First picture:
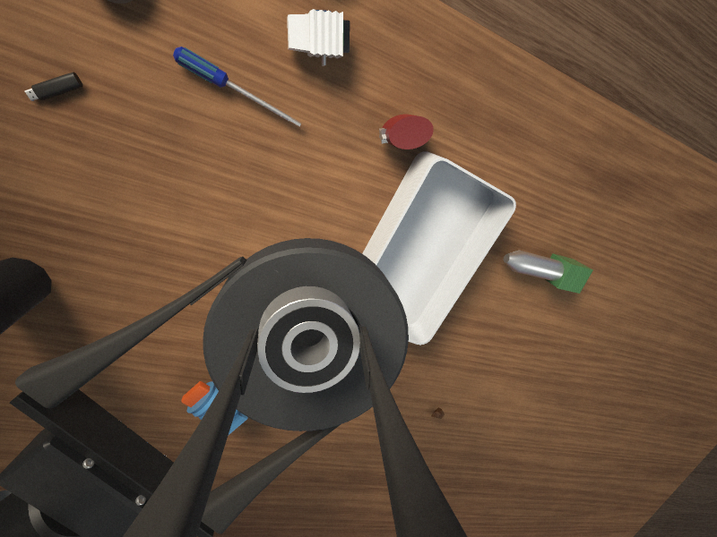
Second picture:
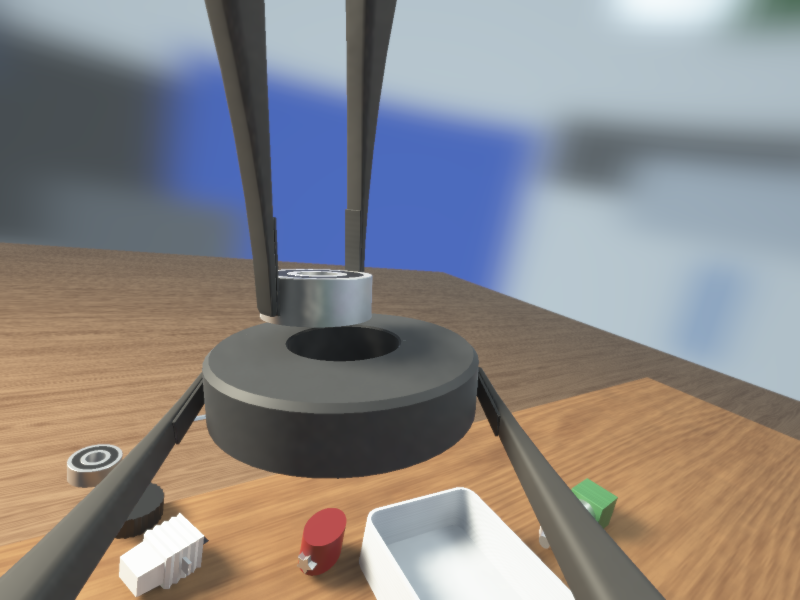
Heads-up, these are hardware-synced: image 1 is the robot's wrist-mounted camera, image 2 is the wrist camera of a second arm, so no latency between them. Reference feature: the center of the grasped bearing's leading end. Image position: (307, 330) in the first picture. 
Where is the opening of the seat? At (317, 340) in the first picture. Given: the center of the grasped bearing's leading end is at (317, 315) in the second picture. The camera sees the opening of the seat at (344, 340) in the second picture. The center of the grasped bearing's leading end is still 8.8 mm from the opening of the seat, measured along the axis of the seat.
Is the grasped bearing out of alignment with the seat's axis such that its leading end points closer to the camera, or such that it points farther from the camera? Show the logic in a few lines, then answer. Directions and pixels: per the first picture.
If it were straight, the grasped bearing would be seen about 26° from end-on
It's seen about 25° from end-on
Its rear end leans 26 - 25 = 1° closer to the camera, so its leading end points farther from the camera
=> farther

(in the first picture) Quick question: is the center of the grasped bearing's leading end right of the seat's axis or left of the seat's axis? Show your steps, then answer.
Leading end at (307, 330), seat at (317, 340)
Gap along the axis ≈ 8.8 mm
Pushed straight in, it lands at (307, 321)
Its miss has a component of 9.2 px left
Scale that way ≈ 2.22 px/mm
Offset = 9.2 / 2.22 = 4.1 mm
=> left

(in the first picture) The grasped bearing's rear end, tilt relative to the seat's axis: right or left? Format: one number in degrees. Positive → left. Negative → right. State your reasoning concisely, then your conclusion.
Leading end at (307, 330)
10 mm back along its center line: (309, 341)
If it were straight, that would be at (307, 341)
The difference has a component of 1.8 px right
At about 2.5 px/mm, that's 1.8 / 2.5 = 0.7 mm
Its rear end leans asin(0.7 / 10) = 4° that way, so its leading end points left
=> -4

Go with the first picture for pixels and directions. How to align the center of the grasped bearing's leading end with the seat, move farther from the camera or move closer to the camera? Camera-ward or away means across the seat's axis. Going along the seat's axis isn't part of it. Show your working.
The first picture: leading end at (307, 330), seat at (317, 340)
The second picture: leading end at (317, 315), seat at (344, 340)
Let g be the gap along the axis, d the offset away from the first picture's camera, and s the offset to the right in the first picture
s ≈ -4.1 mm
In the first picture it looks -4.4 mm out along the axis: 0.47 g + 0.88 d + 0.02 s = -4.4
In the second picture it looks 9.3 mm out along the axis: 0.95 g - 0.2 d + 0.24 s = 9.3
Solving: g = 8.8 mm, d = -9.6 mm
=> farther
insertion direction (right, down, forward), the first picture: [-0.14, -0.28, 0.95]
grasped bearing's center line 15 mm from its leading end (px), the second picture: (317, 275)
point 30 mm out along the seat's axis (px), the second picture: (344, 260)
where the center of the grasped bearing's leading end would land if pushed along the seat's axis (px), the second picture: (317, 338)
